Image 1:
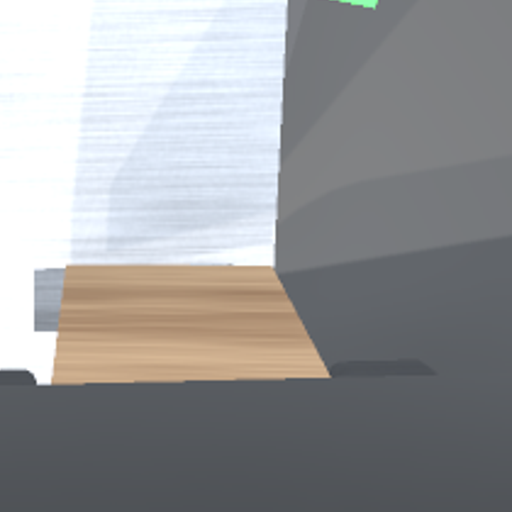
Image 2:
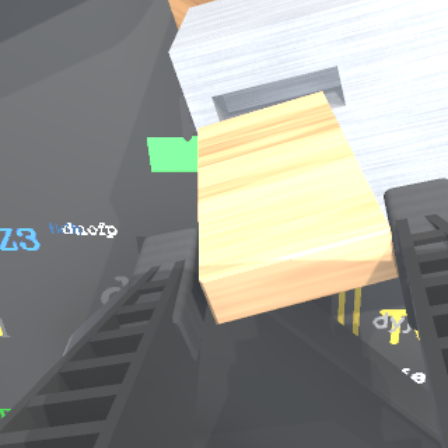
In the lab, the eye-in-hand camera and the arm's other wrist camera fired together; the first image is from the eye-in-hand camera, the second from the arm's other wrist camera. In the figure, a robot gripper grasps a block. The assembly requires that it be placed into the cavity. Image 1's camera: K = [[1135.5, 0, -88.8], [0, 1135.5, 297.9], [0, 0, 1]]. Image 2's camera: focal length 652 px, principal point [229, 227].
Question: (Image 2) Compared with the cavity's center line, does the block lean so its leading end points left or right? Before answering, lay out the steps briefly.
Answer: Leading end at [264, 127]
50 mm back along its center line: [295, 260]
If it were straight, that would be at [249, 280]
The difference has a component of 44.0 px right
At about 6.94 px/mm, that's 44.0 / 6.94 = 6.3 mm
Its tail end leans asin(6.3 / 50) = 7° that way, so its leading end points left
=> Left
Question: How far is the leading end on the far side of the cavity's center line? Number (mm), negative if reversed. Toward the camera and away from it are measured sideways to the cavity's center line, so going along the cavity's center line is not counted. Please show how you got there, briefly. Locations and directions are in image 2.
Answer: Image 2: leading end at [264, 127], cavity at [278, 101]
Image 1: leading end at [166, 294], cavity at [132, 298]
Let g be the gap along the axis, d the offset away from image 2's camera, and s the offset to the right in image 2
s ≈ -2.4 mm
In image 2 it looks 5.5 mm out along the axis: 0.41 g + 0.91 d + 0.02 s = 5.5
In image 1 it looks 2.0 mm out along the axis: 0.31 g - 0.59 d - 0.75 s = 2.0
Solving: g = 6.6 mm, d = 3.1 mm
=> 3.1
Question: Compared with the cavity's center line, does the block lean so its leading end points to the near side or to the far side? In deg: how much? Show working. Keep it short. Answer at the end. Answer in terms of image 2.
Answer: Leading end at [264, 127]
50 mm back along its center line: [295, 260]
If it were straight, that would be at [249, 280]
The difference has a component of 21.2 px to the near side
At about 5.41 px/mm, that's 21.2 / 5.41 = 3.9 mm
Its tail end leans asin(3.9 / 50) = 4° that way, so its leading end points to the far side
=> Far side, 4 degrees
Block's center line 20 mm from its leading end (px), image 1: [174, 343]
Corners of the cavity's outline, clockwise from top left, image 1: [34, 269], [232, 263], [229, 327], [34, 332]
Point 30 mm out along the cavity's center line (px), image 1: [177, 365]
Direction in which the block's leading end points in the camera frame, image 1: [0.16, -0.29, 0.94]
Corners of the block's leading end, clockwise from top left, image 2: [200, 128], [320, 92], [328, 125], [211, 159]
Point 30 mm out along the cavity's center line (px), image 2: [273, 171]
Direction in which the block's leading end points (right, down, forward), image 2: [-0.04, -0.51, 0.86]
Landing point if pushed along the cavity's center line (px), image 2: [266, 113]
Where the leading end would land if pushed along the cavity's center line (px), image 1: [156, 282]
